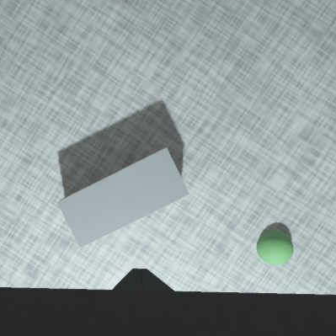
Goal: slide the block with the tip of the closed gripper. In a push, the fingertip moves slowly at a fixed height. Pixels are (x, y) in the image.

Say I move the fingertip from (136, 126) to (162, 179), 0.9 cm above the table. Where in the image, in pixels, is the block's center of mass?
(122, 195)

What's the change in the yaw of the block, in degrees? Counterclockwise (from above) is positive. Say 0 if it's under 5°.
-29
